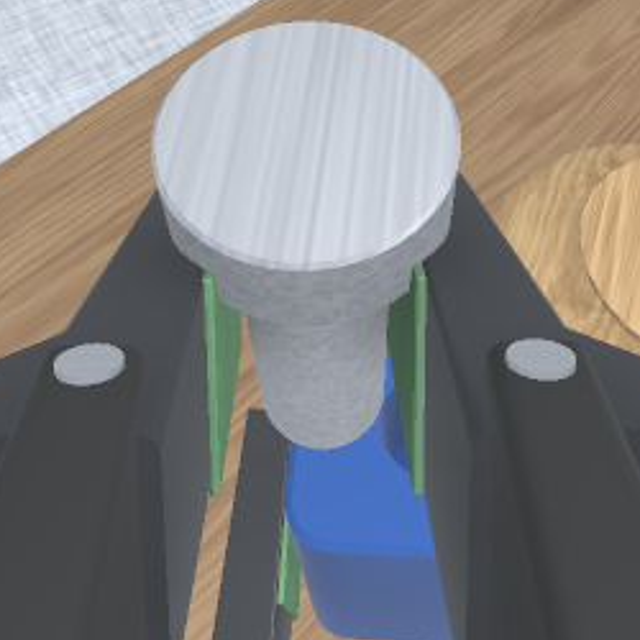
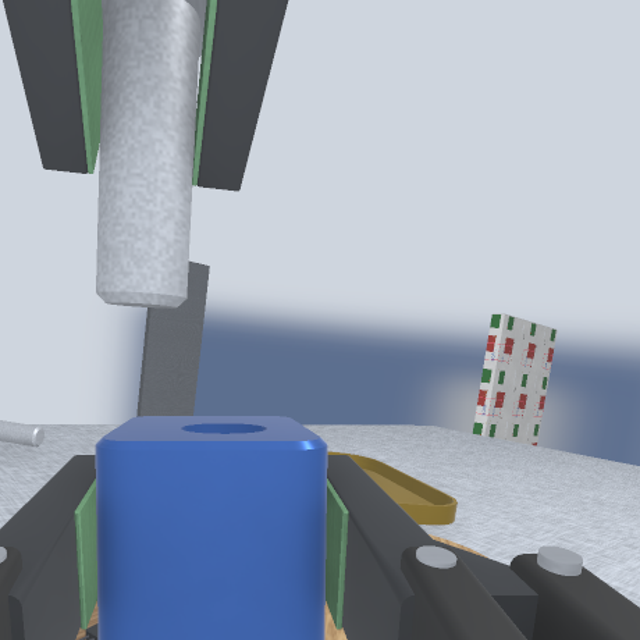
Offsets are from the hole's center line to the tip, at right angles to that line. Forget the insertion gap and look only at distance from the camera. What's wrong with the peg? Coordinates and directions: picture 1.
Too close to the camera.

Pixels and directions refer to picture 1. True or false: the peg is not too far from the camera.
True

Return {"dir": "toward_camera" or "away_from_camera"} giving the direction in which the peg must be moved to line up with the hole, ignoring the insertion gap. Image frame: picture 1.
{"dir": "away_from_camera"}

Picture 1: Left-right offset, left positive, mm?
16.7 mm

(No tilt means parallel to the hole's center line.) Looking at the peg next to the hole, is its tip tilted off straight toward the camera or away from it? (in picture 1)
Its tip is tilted off away from the camera.

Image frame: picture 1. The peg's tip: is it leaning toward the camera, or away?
away

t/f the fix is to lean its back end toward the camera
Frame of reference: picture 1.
false

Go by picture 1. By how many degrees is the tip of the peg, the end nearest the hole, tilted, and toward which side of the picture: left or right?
3° to the left

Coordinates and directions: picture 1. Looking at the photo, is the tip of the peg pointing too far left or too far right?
It's pointing too far left.
